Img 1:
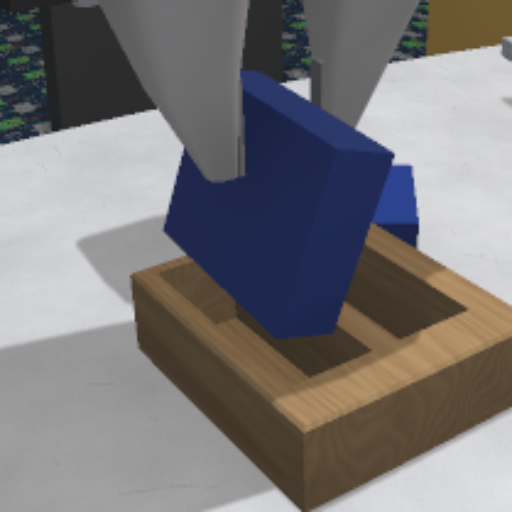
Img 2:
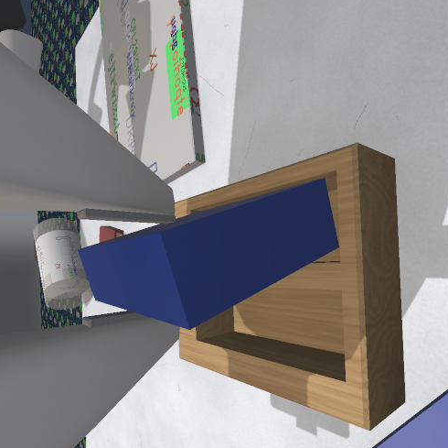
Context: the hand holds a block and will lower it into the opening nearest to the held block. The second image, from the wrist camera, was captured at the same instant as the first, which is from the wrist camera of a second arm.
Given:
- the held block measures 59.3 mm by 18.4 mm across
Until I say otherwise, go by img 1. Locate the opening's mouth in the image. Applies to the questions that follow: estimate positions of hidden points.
[257, 309]
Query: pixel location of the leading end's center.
[242, 279]
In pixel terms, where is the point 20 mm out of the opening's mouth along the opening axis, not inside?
[255, 244]
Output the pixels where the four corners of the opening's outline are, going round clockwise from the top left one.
[156, 273], [233, 248], [373, 351], [288, 387]
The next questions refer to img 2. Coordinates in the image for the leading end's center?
[249, 226]
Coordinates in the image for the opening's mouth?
[247, 229]
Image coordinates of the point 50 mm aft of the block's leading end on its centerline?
[116, 277]
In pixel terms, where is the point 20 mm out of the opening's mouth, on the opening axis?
[206, 228]
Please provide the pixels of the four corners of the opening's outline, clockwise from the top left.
[190, 210], [336, 170], [340, 262], [193, 266]
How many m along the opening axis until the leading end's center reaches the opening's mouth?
0.006 m
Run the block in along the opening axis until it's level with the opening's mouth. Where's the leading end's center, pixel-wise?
[261, 227]
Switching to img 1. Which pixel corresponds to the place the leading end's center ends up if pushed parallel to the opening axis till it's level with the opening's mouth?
[243, 299]
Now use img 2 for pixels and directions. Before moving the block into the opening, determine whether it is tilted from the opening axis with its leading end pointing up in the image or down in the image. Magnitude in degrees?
up, 17°
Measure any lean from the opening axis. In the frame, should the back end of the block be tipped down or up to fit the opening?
up
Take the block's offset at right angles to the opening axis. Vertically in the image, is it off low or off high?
High
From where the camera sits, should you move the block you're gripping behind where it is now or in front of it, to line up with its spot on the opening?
Behind
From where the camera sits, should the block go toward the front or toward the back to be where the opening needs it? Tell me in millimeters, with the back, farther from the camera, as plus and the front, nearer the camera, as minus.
+6 mm
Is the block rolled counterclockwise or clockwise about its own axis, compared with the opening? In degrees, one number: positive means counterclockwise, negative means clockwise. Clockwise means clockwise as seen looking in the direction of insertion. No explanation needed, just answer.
0
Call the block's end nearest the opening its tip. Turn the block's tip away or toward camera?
away
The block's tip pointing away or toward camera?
toward
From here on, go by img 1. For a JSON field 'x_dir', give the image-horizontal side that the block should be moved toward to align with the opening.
right
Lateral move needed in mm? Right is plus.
4 mm
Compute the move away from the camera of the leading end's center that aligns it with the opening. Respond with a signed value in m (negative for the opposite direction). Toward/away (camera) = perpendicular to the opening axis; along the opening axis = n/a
-0.005
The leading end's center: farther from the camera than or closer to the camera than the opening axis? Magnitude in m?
farther, 0.005 m
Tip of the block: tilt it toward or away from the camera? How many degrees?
Away, 5°
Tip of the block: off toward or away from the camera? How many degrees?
Toward, 5°
